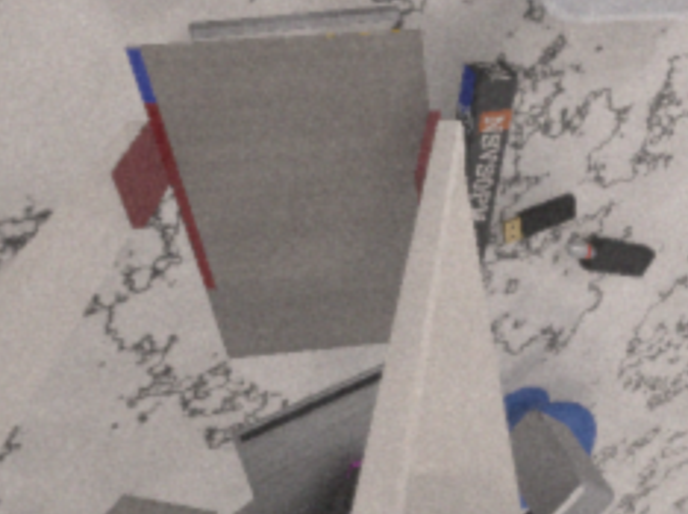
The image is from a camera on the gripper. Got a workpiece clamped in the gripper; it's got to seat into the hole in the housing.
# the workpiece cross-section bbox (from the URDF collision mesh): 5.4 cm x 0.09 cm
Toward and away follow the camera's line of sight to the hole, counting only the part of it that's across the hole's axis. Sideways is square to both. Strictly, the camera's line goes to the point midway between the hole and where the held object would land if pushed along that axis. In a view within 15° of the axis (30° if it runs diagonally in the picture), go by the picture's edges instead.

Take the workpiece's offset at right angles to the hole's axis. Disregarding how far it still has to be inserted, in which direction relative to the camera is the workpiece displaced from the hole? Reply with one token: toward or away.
toward
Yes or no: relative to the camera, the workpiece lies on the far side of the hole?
No
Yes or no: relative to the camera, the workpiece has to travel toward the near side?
No
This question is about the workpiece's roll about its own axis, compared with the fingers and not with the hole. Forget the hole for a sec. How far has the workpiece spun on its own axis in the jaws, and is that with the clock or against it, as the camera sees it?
8.2 degrees against the clock
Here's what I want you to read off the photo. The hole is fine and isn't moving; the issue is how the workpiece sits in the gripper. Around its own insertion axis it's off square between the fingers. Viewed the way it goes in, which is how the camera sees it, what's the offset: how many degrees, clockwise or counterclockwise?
8.2 degrees counterclockwise
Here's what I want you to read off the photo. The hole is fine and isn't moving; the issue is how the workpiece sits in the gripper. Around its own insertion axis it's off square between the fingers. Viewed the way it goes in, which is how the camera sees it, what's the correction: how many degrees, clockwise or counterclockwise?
8.2 degrees clockwise
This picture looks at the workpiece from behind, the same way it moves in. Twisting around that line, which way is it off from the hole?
Clockwise.
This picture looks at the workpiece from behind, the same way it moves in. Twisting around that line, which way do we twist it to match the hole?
Counterclockwise.
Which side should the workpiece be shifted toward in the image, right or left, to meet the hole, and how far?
Left, 1.2 mm
